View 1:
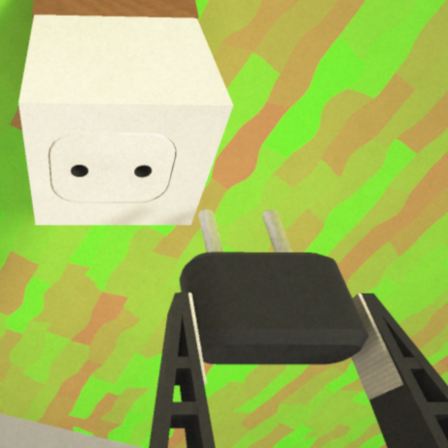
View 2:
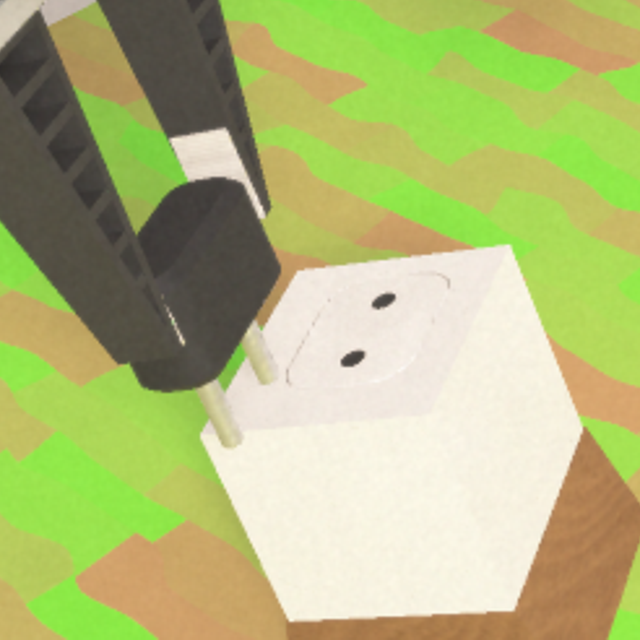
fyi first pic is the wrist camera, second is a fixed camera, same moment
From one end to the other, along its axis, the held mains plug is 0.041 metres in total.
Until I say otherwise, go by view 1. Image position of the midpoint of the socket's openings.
x=111, y=171
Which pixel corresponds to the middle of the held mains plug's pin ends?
x=237, y=212
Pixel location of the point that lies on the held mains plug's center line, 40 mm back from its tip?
x=277, y=349
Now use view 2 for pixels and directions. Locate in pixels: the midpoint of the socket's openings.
x=368, y=329
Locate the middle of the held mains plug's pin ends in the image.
x=252, y=410
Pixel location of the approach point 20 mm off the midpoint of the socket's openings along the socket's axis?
x=333, y=248
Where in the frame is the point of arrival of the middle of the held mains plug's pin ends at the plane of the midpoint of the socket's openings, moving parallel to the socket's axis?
x=272, y=454
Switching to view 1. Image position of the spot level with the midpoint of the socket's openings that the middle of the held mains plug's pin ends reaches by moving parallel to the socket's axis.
x=228, y=186
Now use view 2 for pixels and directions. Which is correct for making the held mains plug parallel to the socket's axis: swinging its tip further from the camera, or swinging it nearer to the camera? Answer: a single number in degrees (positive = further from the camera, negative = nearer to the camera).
1.6
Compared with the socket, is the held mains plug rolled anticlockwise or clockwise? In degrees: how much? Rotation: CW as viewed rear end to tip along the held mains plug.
Anticlockwise, 1.3°
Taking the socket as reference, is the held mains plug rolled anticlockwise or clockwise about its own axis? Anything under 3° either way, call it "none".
none
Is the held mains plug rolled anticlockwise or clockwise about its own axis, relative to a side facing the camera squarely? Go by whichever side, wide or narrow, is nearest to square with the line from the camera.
Clockwise
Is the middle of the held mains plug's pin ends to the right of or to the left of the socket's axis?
Left
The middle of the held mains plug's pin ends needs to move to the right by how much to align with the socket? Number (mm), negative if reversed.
27
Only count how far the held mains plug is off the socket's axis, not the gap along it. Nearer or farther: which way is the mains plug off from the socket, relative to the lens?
Nearer
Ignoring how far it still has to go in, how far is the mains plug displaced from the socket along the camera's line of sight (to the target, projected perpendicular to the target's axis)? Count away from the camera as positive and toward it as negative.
-27 mm
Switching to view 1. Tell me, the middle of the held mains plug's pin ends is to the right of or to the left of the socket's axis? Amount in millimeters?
Right, 34 mm
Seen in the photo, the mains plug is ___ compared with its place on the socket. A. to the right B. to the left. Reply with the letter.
A
